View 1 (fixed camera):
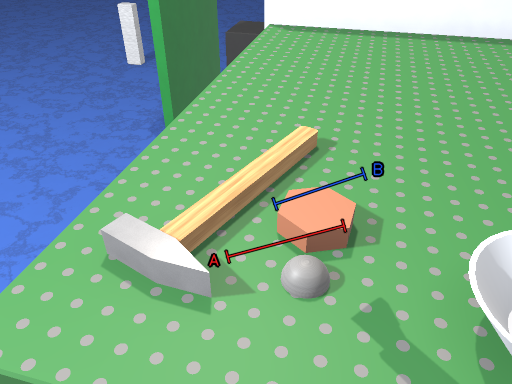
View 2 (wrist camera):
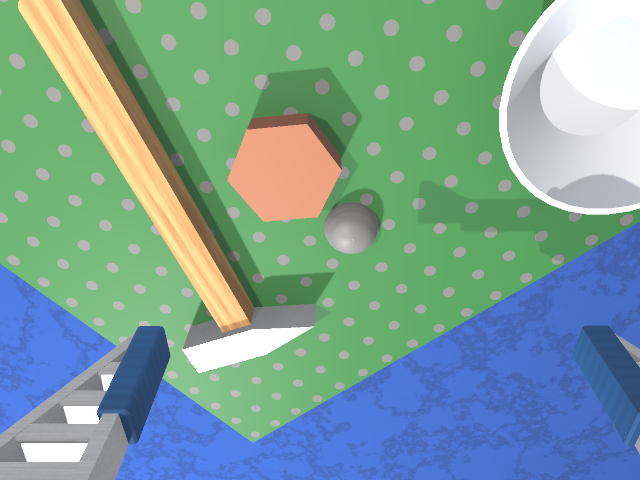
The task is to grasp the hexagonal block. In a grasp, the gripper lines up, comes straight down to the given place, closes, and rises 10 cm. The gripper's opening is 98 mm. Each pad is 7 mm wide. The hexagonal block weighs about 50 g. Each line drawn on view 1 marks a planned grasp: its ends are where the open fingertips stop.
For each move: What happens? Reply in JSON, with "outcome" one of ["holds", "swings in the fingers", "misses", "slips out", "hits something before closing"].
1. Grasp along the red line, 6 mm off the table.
{"outcome": "hits something before closing"}
